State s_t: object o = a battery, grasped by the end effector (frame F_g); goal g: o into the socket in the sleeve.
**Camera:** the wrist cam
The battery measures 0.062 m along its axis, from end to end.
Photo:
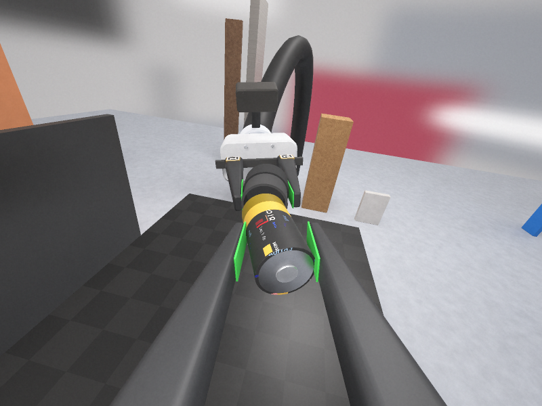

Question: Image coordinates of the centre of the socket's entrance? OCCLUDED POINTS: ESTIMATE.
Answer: (264, 204)
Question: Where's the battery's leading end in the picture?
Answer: (263, 212)
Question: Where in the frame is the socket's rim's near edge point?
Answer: (266, 186)
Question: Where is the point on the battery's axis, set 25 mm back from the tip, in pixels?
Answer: (271, 232)
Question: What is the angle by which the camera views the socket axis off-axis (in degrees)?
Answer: 32
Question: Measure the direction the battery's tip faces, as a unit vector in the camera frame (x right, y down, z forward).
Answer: [-0.22, -0.47, 0.85]
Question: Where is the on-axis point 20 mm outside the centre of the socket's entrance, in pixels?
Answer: (262, 219)
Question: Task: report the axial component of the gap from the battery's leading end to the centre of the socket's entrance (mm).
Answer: 12.0
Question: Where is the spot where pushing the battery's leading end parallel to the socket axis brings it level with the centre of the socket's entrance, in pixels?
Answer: (264, 204)
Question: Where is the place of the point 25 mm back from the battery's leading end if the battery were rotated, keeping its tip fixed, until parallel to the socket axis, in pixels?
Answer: (261, 234)
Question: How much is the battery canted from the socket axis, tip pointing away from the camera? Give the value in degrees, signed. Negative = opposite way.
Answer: 4
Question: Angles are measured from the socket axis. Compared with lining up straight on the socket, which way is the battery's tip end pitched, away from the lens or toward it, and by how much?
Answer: Away from the lens, 4°
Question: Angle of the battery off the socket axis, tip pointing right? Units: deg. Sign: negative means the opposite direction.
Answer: -14
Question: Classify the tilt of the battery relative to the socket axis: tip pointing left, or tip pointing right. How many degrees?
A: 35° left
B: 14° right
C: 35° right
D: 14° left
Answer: D
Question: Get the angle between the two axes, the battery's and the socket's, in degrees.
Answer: 15
